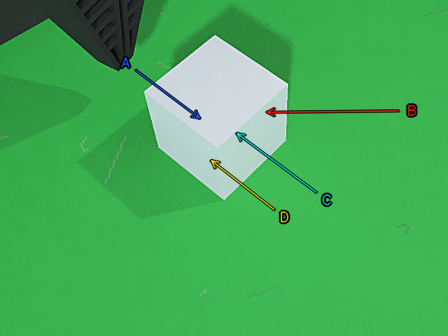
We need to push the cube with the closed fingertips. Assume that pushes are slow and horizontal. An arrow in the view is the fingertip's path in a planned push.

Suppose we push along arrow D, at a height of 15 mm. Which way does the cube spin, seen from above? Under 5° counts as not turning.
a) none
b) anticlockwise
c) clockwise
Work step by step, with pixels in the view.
The push goes from (274, 209) to (211, 160).
In the view, it goes mostly left.
The center of mass is at (219, 117).
The push's line passes below the center of mass.
Pushing left, below the center of mass, turns it clockwise.
Answer: c
